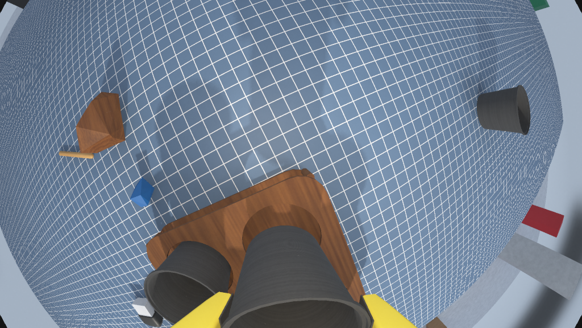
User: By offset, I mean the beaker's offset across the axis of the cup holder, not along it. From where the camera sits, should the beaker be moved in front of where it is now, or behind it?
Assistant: in front

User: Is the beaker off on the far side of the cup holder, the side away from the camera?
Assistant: Yes
